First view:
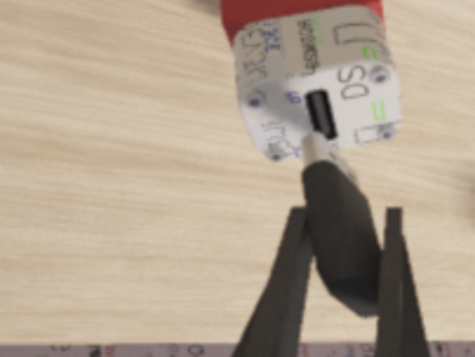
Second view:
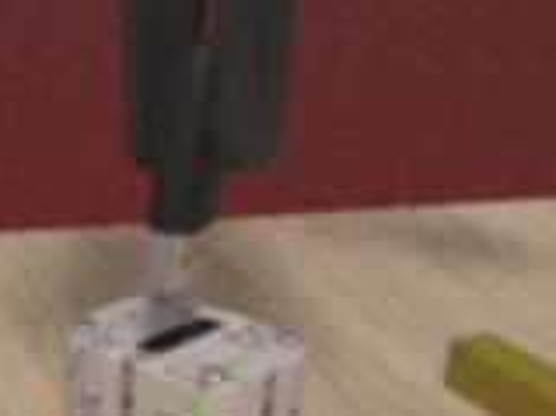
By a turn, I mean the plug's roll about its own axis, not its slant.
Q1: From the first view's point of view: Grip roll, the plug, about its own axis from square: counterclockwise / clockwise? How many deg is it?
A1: counterclockwise, 26°
